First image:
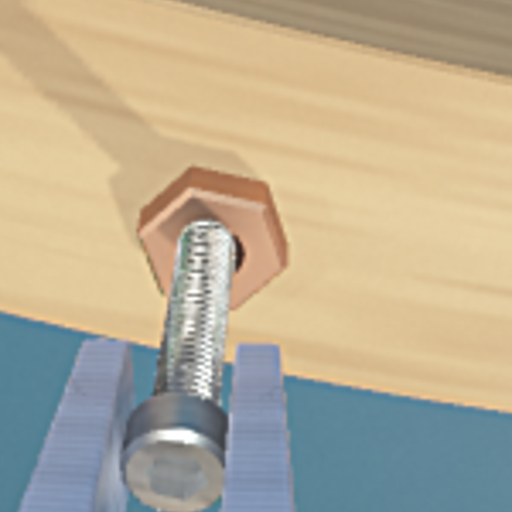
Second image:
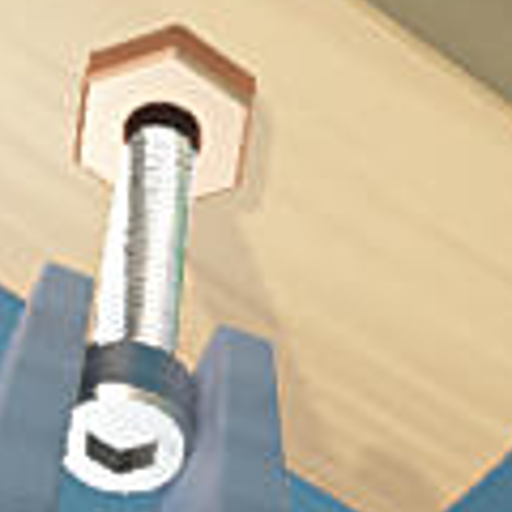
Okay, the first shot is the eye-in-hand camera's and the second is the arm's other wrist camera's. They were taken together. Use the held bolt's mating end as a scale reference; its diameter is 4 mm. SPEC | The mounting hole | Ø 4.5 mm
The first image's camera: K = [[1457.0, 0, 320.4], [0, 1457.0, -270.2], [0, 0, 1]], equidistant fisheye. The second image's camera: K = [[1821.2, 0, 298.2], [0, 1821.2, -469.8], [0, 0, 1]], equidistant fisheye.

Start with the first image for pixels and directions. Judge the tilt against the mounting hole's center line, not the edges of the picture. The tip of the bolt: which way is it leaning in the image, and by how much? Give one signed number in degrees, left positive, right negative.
-2°
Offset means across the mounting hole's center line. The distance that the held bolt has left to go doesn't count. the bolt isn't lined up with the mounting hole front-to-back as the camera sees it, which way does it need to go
back, away from the camera
